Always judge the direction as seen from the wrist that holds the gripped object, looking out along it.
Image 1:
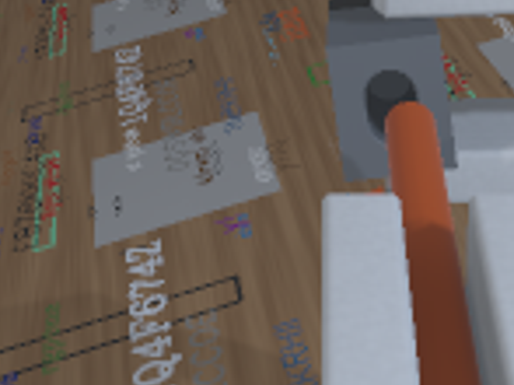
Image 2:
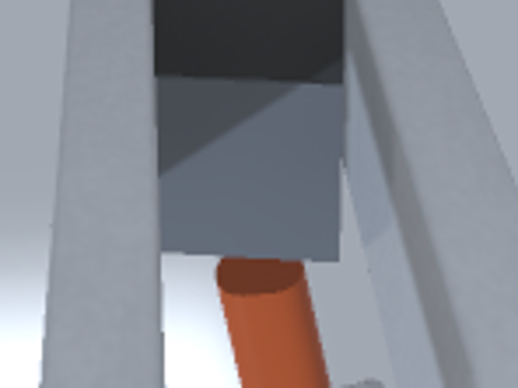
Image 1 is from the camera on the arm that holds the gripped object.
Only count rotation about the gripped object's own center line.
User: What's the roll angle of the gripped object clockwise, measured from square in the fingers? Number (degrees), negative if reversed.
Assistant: -8.2

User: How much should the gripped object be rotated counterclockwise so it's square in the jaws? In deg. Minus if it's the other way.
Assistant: -8.2
